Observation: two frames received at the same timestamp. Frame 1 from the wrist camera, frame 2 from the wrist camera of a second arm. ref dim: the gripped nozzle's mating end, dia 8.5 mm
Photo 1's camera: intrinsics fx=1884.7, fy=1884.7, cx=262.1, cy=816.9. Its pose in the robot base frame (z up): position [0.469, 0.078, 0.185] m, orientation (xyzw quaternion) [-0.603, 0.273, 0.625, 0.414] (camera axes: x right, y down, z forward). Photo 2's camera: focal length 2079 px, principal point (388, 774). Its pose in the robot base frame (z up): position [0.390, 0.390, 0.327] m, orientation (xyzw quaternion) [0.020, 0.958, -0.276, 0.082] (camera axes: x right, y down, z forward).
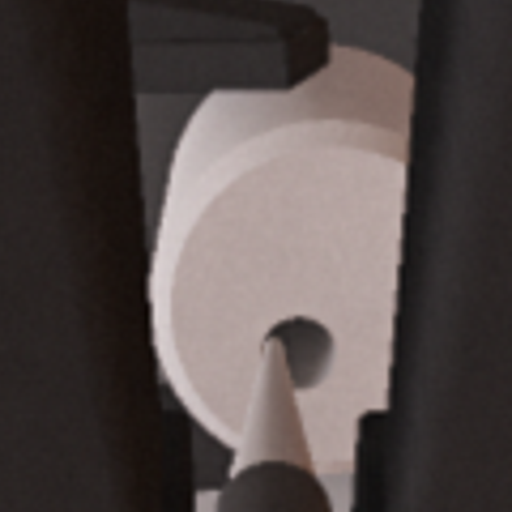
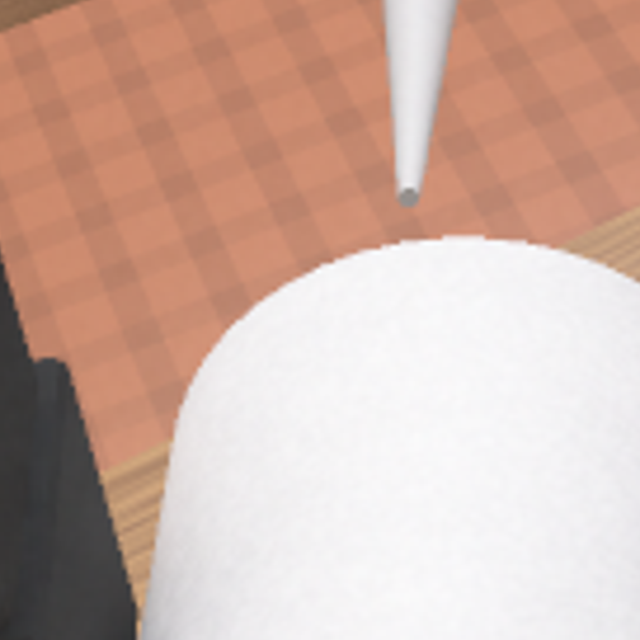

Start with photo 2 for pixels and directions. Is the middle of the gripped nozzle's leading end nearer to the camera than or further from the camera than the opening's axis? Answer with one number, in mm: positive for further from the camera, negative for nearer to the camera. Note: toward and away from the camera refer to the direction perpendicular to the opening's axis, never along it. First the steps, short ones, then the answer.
Photo 2: leading end at (408, 197), opening at (532, 428)
Photo 1: leading end at (273, 346), opening at (298, 354)
Let g be the gap along the axis, d the offset away from photo 2's camera, and s the offset to the right in photo 2
s ≈ -9.5 mm
In photo 2 it looks 17.9 mm out along the axis: 0.62 g - 0.79 d - 0.04 s = 17.9
In photo 1 it looks -2.5 mm across the axis (right is positive): 1.0 d + 0.04 s = -2.5
Solving: g = 25.6 mm, d = -2.1 mm
Final answer: -2.1
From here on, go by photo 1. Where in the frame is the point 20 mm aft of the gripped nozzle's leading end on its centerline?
(273, 413)
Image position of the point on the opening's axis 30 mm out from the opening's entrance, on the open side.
(301, 446)
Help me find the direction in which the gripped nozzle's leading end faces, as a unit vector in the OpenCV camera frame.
[0.01, -0.53, 0.85]
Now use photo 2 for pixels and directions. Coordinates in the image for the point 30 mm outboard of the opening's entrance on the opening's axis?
(529, 193)
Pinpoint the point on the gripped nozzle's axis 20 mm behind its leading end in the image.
(416, 67)
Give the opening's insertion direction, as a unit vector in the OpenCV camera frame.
[-0.04, 0.74, -0.67]
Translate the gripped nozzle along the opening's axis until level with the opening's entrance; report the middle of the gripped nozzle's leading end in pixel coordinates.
(397, 401)
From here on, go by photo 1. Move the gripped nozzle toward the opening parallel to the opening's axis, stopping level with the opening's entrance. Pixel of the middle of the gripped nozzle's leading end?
(273, 275)
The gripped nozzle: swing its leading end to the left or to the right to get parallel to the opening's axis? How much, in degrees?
0°
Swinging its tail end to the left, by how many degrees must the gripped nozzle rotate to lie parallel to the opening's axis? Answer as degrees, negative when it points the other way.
0
